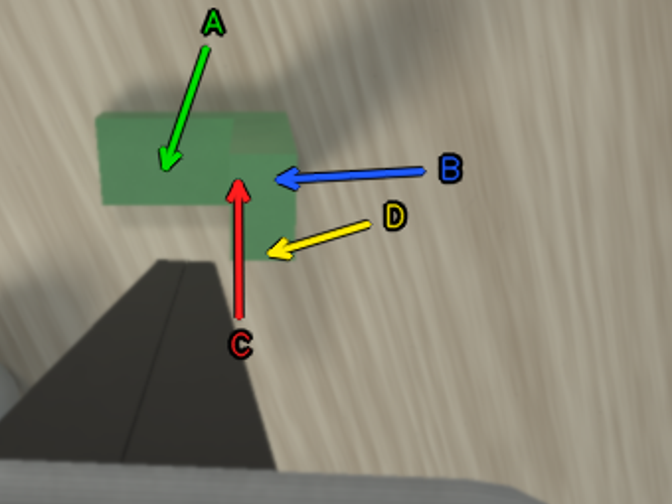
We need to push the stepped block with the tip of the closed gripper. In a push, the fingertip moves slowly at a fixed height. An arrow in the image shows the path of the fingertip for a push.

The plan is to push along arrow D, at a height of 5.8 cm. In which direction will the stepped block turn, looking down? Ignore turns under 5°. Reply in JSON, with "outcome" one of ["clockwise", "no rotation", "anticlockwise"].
{"outcome": "clockwise"}
